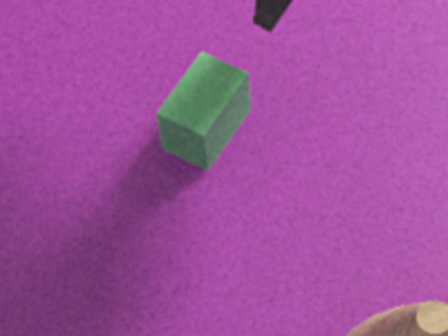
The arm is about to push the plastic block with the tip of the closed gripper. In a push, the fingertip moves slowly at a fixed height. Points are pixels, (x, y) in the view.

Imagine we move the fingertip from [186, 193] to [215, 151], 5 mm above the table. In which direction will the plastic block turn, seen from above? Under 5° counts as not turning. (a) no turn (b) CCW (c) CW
b
